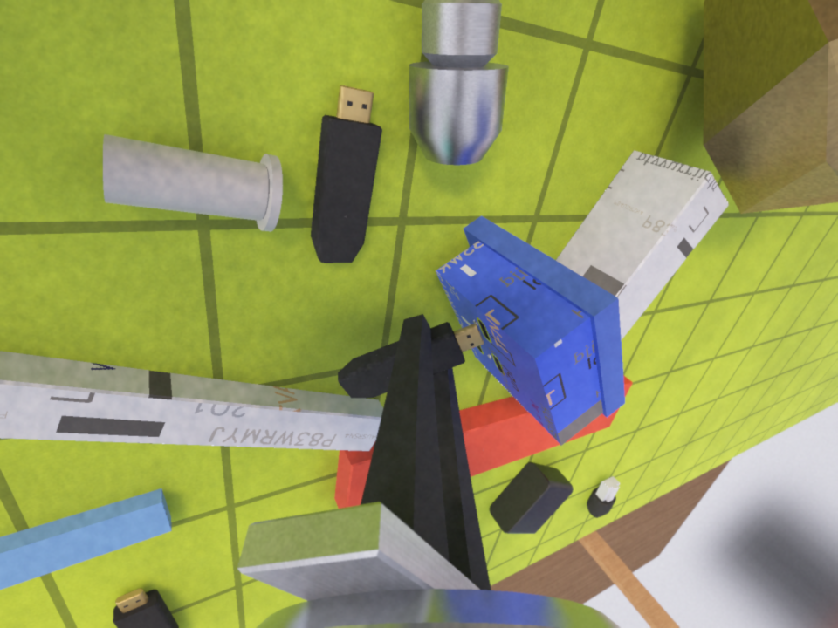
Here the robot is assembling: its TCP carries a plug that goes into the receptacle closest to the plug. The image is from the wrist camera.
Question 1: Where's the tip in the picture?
(480, 333)
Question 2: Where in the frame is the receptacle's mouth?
(484, 330)
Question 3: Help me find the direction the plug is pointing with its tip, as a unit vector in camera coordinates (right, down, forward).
[0.92, -0.37, -0.11]
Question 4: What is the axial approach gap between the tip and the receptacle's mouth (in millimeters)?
1.5 mm
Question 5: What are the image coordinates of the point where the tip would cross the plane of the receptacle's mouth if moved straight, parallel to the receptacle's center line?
(484, 330)
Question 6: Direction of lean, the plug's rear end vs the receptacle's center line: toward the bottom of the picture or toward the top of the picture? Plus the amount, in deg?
up, 15.0 degrees
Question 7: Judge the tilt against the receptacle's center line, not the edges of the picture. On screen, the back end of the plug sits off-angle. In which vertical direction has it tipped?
Up
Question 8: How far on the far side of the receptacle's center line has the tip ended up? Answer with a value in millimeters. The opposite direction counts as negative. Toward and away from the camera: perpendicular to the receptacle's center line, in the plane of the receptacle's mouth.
0.0
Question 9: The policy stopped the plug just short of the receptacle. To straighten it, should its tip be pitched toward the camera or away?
Its tip should be pitched away from the camera.
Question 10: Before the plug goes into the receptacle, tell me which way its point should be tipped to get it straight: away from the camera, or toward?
Away
